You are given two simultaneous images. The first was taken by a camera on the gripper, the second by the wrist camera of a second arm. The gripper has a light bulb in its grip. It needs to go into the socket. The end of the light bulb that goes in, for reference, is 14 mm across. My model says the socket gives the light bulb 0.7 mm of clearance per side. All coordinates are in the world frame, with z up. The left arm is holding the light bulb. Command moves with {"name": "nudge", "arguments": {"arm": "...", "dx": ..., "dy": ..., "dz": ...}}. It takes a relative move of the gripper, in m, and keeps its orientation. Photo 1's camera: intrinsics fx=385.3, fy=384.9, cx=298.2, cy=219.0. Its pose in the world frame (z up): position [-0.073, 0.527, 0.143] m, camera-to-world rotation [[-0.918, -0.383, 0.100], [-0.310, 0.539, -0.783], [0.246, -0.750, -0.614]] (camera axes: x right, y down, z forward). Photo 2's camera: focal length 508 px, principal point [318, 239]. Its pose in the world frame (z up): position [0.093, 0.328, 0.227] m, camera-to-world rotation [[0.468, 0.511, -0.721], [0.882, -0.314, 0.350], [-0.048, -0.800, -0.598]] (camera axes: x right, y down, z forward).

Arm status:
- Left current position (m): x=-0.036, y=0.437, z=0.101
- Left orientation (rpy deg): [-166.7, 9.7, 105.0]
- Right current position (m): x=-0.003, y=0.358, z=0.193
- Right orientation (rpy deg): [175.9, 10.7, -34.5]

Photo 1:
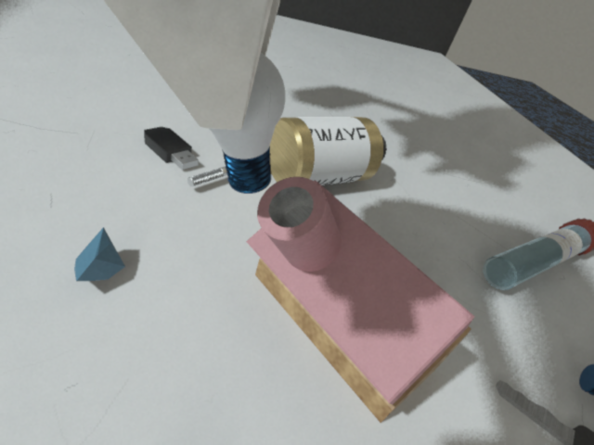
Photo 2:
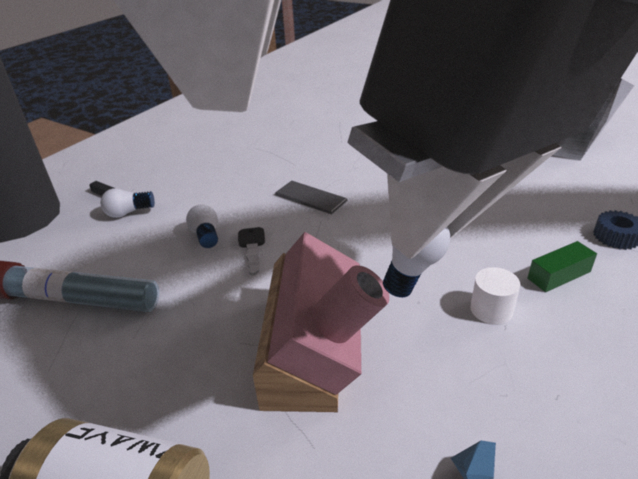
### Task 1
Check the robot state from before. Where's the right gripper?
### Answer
x=-0.003, y=0.358, z=0.193
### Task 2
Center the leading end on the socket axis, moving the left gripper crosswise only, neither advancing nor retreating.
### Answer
{"name": "nudge", "arguments": {"arm": "left", "dx": -0.010, "dy": 0.002, "dz": 0.003}}
